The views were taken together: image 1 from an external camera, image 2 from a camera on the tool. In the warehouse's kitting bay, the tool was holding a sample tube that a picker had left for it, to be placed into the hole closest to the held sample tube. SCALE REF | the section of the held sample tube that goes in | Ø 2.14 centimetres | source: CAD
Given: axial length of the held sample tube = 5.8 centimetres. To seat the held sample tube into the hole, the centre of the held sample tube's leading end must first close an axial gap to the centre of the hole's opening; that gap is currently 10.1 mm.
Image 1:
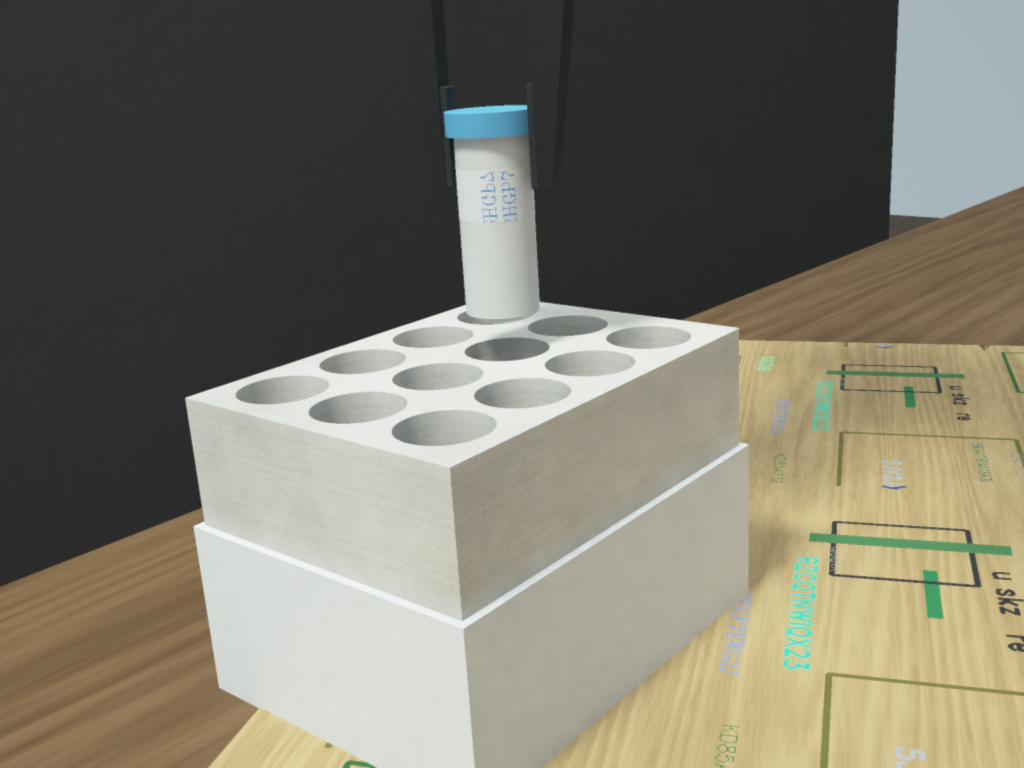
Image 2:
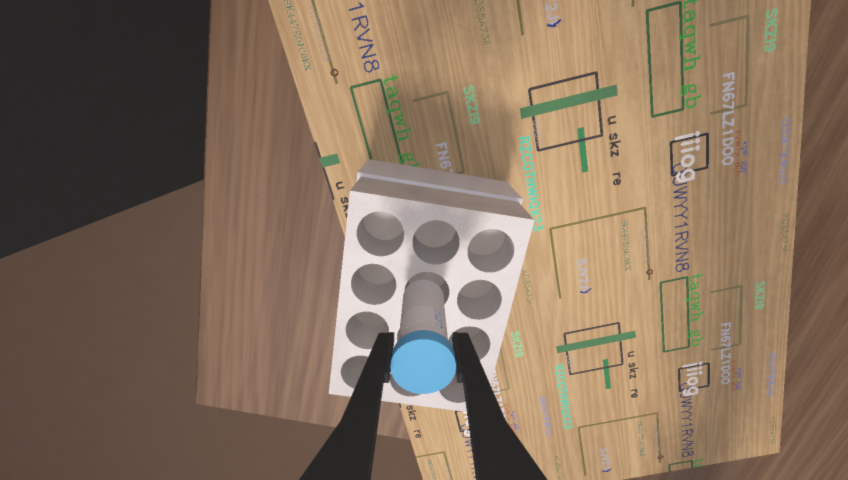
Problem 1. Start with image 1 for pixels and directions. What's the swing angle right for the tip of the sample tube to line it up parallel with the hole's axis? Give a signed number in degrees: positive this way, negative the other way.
0

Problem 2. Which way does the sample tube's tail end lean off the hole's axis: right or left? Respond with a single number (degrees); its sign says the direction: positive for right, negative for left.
0

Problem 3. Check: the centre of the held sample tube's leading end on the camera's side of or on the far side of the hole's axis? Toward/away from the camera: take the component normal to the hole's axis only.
Far side

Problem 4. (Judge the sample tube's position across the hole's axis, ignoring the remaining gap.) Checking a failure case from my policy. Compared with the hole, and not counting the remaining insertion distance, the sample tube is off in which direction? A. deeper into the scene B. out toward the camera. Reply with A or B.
A

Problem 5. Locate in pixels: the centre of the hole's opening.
x=507, y=349

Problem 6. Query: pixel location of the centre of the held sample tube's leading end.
x=503, y=313

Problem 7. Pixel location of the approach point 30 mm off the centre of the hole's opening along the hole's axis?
x=500, y=247

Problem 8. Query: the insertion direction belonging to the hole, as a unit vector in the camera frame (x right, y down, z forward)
[0.06, 0.95, 0.30]

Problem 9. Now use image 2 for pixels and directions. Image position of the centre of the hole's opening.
x=426, y=292

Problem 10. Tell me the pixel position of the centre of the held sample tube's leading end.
x=423, y=297

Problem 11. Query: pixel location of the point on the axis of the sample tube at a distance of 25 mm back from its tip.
x=423, y=322

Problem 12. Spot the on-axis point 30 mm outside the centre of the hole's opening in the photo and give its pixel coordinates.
x=427, y=321

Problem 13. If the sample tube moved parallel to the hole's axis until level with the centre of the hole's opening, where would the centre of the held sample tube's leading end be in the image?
x=423, y=288

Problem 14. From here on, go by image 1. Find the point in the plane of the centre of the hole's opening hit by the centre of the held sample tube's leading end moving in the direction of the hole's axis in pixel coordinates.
x=505, y=346
